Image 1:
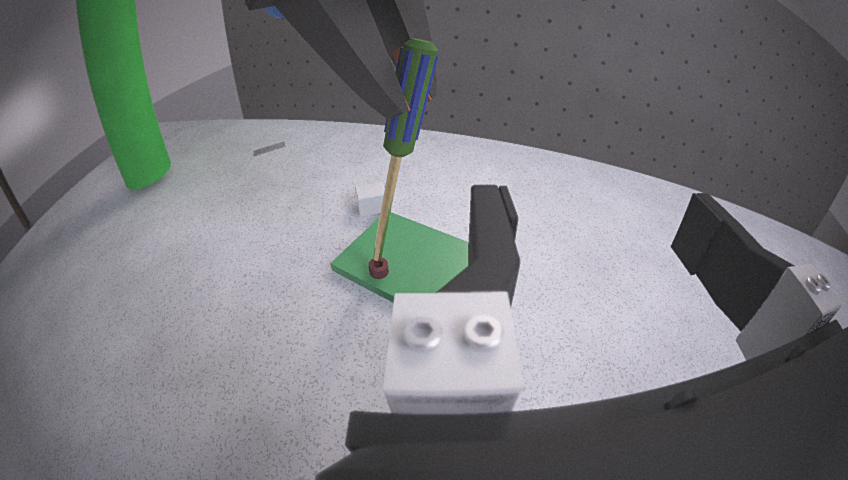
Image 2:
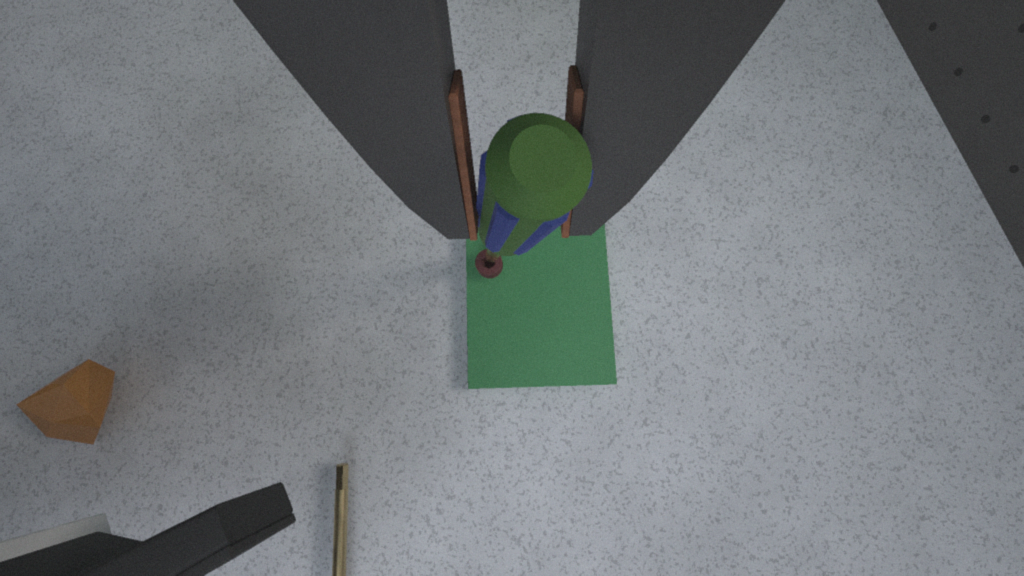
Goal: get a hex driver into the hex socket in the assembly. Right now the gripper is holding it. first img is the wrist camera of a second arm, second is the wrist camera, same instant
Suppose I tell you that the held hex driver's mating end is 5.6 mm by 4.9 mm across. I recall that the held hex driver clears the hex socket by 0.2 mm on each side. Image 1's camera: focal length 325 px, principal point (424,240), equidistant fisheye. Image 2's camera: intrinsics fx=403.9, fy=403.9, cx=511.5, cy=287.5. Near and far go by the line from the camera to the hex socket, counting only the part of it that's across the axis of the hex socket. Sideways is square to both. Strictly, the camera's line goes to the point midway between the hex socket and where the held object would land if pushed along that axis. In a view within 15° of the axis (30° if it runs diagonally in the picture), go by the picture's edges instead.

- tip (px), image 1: (377,258)
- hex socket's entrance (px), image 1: (378,263)
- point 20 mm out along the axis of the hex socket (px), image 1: (375,240)
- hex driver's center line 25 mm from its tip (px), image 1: (382,227)
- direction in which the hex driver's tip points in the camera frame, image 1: [-0.22, 0.74, 0.63]
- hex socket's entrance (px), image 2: (488,261)
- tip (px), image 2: (491,256)
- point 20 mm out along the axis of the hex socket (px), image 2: (483,250)
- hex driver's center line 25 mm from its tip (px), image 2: (494,250)
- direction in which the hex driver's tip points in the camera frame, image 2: [-0.10, 0.02, 0.99]
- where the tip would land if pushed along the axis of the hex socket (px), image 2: (491,257)
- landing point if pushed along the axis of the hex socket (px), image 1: (377,261)
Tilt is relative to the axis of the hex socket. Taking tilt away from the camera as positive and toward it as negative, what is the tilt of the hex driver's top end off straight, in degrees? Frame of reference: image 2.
-11°
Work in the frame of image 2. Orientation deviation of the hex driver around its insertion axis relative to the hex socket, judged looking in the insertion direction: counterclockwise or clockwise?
counterclockwise
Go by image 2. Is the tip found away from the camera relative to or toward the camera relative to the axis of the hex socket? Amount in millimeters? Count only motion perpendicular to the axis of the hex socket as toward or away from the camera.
away, 1.0 mm
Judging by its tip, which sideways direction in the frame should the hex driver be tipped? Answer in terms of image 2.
Right
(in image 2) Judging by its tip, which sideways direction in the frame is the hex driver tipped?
Left
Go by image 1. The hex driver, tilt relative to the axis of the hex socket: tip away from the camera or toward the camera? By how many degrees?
0°
